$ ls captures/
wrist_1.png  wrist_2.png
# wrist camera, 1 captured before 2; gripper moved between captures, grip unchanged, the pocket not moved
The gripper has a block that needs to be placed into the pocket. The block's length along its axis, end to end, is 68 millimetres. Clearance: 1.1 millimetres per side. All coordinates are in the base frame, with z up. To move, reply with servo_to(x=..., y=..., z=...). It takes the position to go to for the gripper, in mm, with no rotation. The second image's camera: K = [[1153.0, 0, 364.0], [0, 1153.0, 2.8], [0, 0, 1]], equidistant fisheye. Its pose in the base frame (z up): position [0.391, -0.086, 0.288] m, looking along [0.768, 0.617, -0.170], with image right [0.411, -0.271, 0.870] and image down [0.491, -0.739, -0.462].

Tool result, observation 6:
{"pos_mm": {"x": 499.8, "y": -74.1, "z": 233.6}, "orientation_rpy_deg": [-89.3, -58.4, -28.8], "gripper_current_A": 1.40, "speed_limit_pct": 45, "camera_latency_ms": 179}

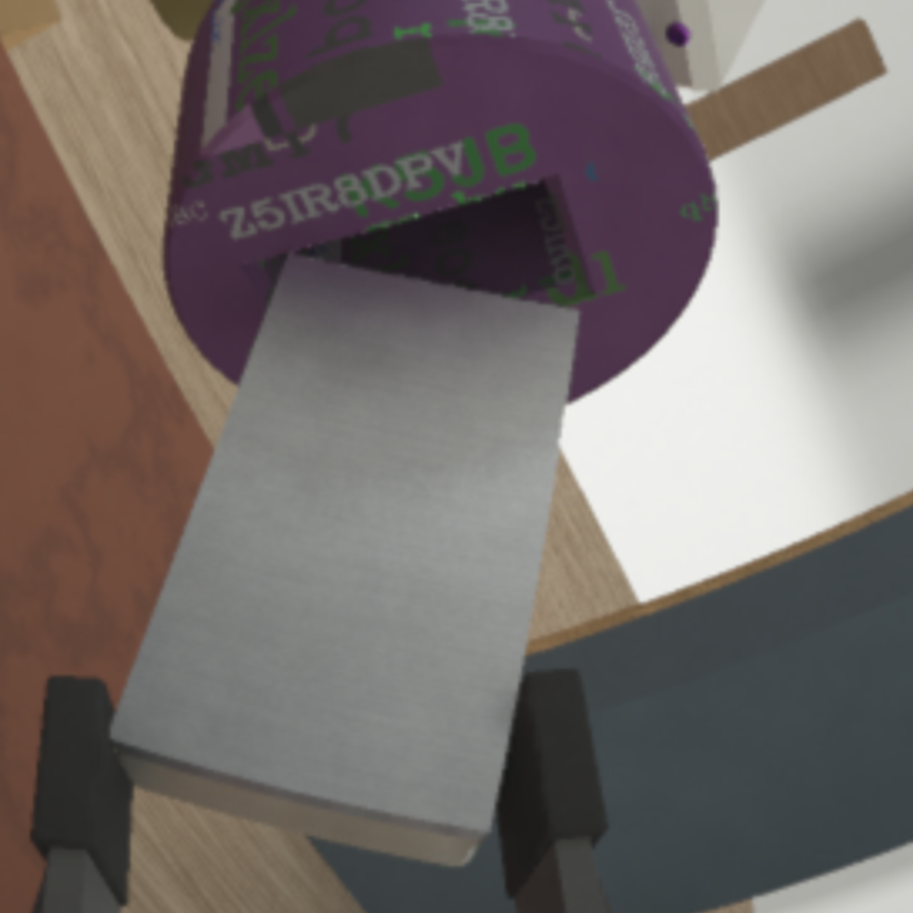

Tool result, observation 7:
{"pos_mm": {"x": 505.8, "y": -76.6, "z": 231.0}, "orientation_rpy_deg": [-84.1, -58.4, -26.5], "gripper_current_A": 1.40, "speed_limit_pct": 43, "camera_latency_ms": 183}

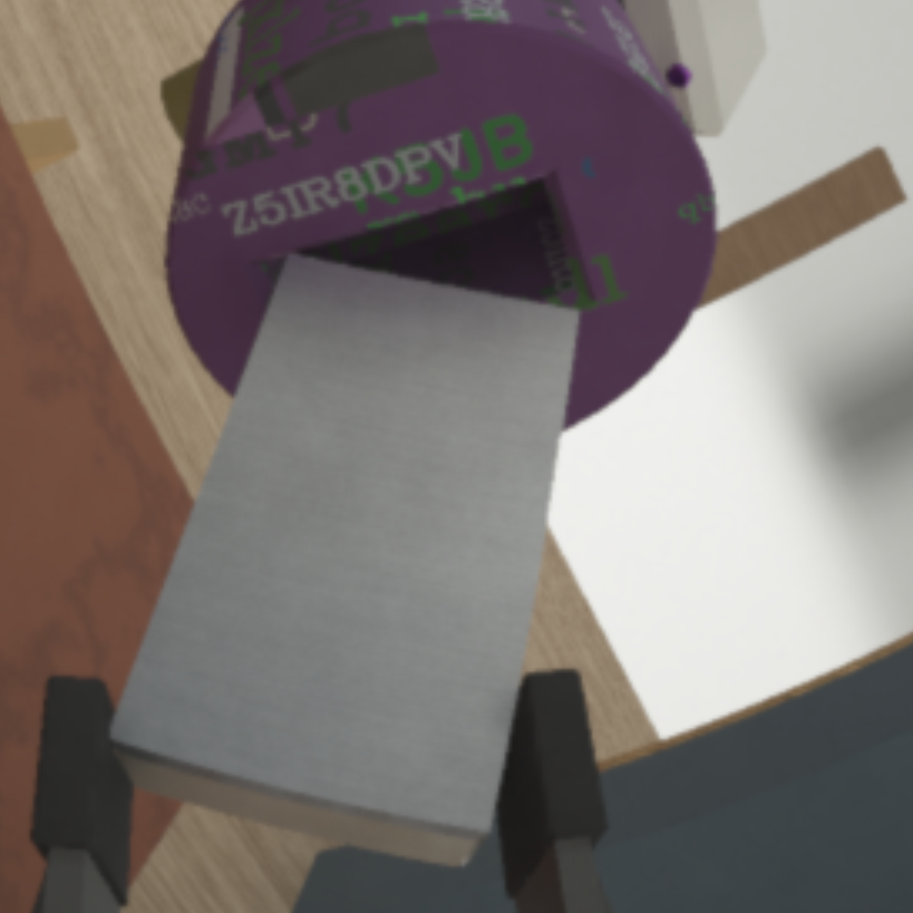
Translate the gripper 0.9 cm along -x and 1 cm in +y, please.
servo_to(x=496.8, y=-66.6, z=231.0)
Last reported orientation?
[-84.1, -58.4, -26.5]
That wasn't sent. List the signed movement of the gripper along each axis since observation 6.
{"x": 6.0, "y": -2.5, "z": -2.6}
